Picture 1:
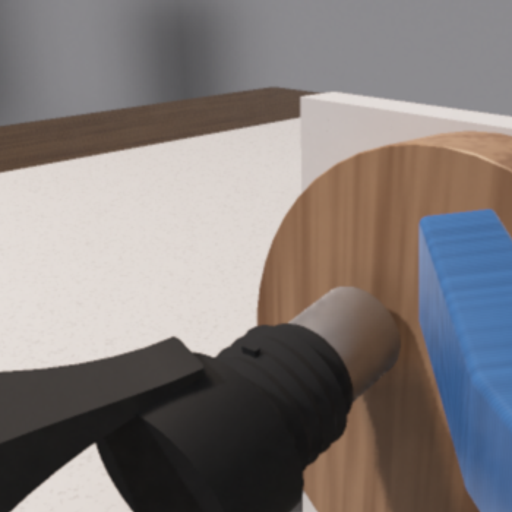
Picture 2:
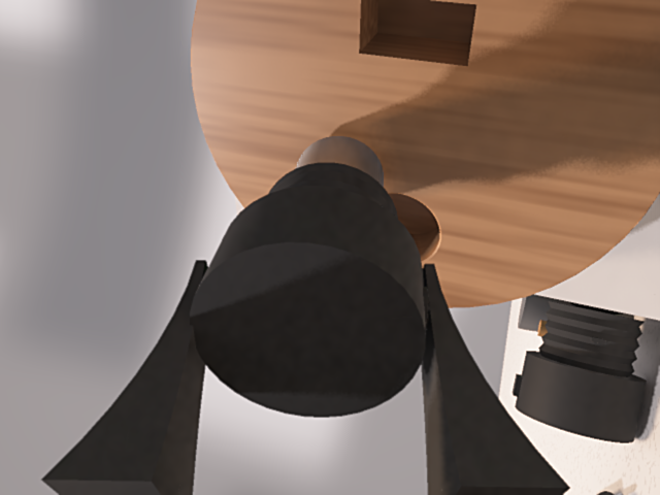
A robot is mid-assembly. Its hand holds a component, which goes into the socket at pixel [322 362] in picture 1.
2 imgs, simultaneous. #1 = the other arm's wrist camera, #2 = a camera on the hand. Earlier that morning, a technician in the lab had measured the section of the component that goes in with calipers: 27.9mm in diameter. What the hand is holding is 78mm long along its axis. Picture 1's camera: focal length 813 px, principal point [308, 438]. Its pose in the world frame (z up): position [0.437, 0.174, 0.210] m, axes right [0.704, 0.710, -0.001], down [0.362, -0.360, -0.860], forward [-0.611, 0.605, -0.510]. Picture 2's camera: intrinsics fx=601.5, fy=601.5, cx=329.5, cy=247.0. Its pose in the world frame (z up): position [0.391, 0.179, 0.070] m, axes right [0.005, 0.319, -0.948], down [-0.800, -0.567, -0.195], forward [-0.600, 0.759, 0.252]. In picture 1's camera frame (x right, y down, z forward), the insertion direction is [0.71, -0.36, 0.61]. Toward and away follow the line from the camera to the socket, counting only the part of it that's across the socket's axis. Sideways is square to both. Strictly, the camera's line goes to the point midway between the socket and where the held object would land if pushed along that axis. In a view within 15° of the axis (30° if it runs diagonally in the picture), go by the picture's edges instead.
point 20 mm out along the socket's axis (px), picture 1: [275, 382]
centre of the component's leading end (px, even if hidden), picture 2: [339, 175]
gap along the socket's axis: 4.5 mm
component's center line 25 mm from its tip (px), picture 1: [306, 374]
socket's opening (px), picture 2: [397, 231]
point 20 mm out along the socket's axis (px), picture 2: [381, 266]
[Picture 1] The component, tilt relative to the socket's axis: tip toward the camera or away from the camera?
toward
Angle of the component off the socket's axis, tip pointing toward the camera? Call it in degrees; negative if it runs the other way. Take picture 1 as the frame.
3
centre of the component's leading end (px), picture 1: [362, 328]
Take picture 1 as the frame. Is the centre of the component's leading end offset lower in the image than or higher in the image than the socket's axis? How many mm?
4.7 mm higher
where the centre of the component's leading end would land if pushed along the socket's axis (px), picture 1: [372, 324]
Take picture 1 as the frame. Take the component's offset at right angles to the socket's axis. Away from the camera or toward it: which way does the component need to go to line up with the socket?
away
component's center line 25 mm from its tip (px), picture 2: [331, 214]
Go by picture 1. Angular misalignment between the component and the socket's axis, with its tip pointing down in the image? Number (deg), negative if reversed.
-13
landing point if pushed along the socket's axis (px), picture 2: [344, 169]
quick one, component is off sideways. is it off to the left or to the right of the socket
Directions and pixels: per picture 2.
to the left
